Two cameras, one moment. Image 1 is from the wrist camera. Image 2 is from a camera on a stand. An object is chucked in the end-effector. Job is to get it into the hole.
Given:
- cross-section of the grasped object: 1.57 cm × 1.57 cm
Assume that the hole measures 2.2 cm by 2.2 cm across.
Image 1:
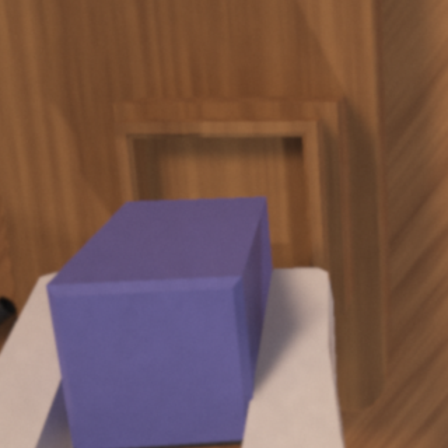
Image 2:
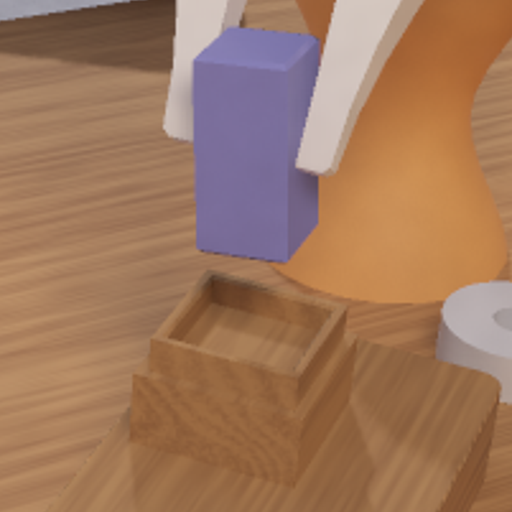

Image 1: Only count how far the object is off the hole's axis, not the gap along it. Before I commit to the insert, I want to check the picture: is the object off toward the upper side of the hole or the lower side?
It's off toward the lower side in the picture.
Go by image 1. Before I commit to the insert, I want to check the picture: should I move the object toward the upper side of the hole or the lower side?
Move it toward the upper side in the picture.
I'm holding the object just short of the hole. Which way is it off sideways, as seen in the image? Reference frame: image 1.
Right.
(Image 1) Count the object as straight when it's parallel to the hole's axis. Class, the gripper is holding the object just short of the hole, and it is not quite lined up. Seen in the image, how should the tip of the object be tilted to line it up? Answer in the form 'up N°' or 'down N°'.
down 2°
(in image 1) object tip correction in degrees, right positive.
7
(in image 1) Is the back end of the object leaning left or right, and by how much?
Right, 7°
